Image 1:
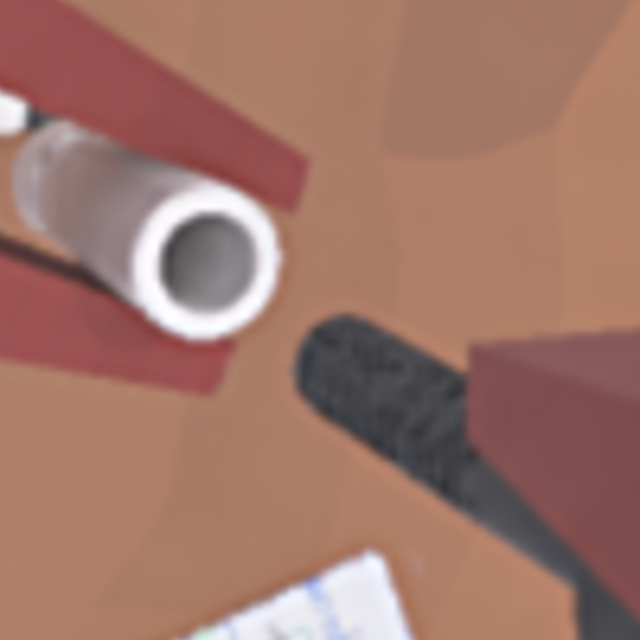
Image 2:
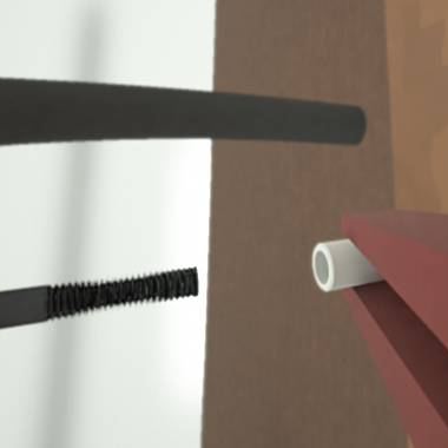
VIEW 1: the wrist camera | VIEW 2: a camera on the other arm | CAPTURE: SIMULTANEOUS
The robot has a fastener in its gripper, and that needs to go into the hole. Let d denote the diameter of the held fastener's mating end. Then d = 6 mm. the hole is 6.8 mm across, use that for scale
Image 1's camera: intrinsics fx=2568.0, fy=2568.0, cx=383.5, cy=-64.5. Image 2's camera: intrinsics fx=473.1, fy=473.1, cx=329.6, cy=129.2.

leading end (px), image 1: (340, 365)
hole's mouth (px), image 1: (208, 263)
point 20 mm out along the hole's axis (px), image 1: (309, 325)
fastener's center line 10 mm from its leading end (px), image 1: (412, 409)
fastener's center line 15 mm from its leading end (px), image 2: (106, 294)
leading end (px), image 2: (197, 281)
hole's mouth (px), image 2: (321, 267)

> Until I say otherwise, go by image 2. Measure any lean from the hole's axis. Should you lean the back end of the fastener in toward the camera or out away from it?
toward

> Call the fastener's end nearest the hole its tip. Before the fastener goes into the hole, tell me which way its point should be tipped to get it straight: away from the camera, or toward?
Away
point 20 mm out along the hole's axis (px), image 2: (223, 283)
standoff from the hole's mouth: 24.6 mm
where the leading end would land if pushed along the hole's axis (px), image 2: (320, 261)
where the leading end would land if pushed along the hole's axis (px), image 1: (212, 283)

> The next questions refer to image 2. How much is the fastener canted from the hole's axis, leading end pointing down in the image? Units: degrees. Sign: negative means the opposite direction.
1

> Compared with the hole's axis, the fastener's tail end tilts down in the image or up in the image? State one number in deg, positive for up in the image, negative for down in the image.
1

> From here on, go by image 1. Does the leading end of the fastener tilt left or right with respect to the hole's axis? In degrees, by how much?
left, 2°
